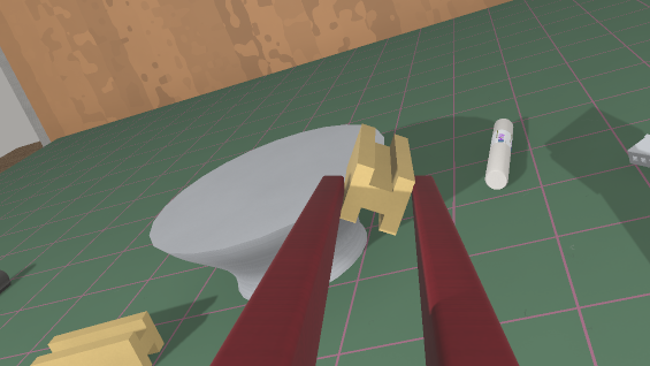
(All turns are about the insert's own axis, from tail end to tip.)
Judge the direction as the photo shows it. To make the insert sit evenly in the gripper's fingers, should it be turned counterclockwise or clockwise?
Counterclockwise

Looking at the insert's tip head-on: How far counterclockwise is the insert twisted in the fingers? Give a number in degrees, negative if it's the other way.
19
